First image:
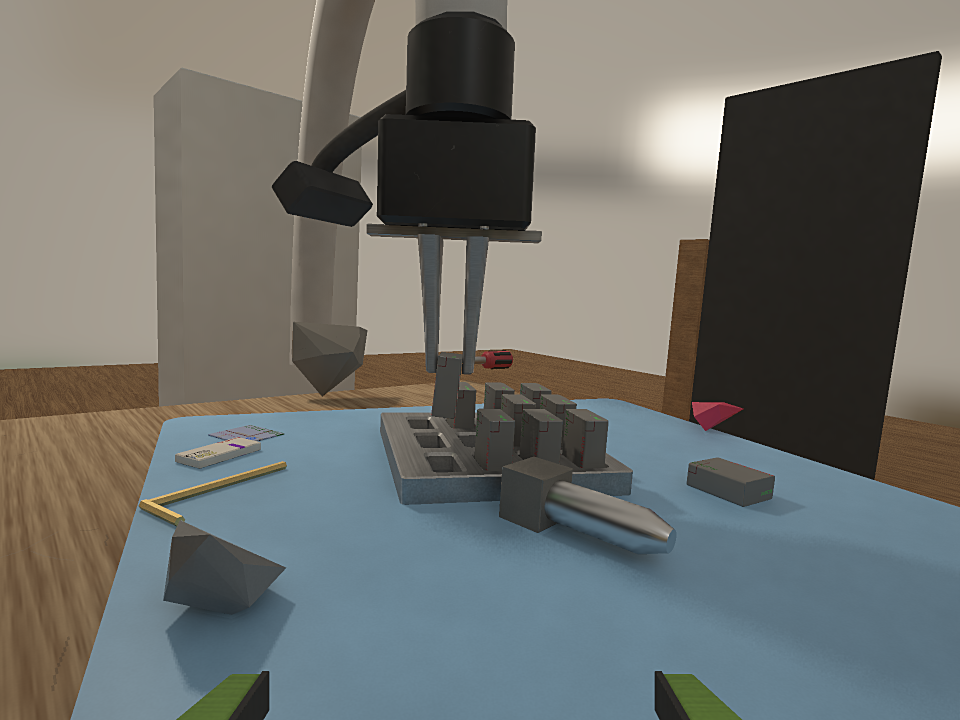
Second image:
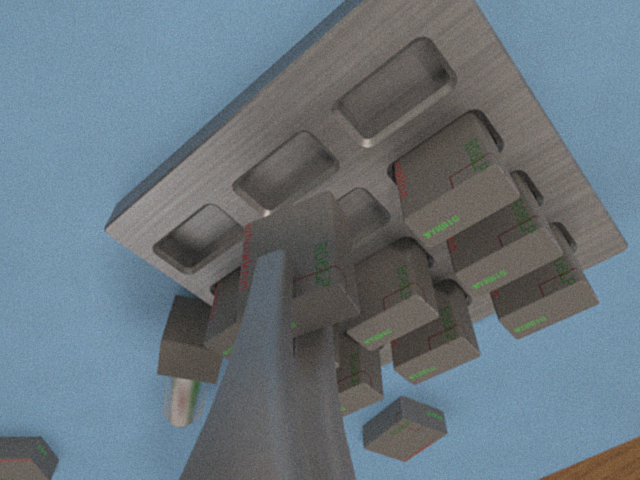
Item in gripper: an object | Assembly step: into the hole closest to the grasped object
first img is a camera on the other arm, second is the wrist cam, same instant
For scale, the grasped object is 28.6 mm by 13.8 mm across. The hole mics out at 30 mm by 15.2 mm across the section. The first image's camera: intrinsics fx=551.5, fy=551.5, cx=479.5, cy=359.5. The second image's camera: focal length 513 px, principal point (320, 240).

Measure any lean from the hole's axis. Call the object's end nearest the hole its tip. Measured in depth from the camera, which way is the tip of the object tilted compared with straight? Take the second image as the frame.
Toward the camera

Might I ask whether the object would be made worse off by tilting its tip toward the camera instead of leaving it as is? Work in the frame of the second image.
Yes

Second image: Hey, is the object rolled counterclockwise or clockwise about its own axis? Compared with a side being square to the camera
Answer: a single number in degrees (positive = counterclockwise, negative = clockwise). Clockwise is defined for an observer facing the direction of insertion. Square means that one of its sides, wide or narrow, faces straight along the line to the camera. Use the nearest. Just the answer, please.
28

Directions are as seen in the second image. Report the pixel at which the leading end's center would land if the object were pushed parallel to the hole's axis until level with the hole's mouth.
(299, 190)

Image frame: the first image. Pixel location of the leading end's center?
(444, 412)

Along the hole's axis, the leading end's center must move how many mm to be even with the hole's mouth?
16.7 mm

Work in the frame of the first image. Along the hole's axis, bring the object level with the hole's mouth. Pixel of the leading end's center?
(442, 439)

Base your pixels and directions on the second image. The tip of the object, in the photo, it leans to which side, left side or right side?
left

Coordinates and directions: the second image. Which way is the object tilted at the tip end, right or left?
Left

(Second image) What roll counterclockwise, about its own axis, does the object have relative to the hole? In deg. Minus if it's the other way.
-14

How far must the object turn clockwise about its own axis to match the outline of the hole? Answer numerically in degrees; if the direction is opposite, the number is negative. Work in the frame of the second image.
-14

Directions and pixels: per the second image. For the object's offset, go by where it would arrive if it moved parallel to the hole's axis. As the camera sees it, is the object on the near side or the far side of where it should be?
the far side

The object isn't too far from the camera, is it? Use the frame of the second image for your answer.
Yes, it is.

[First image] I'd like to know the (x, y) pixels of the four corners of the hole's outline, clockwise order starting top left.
(415, 433), (439, 432), (448, 446), (422, 447)

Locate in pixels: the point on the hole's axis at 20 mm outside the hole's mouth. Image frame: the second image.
(280, 215)

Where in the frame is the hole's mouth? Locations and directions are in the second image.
(285, 176)

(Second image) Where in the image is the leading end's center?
(296, 223)

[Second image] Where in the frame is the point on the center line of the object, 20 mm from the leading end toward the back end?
(297, 272)

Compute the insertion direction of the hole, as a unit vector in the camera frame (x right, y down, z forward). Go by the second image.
[0.01, -0.65, 0.76]

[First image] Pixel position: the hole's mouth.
(431, 439)

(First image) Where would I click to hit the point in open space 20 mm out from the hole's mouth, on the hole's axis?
(433, 407)

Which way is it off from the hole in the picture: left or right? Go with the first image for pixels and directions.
Right

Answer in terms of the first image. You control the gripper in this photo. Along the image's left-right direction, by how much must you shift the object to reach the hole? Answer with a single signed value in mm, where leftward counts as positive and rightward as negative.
+6.8 mm

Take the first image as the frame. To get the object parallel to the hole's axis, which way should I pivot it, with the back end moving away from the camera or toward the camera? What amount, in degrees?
toward, 1°
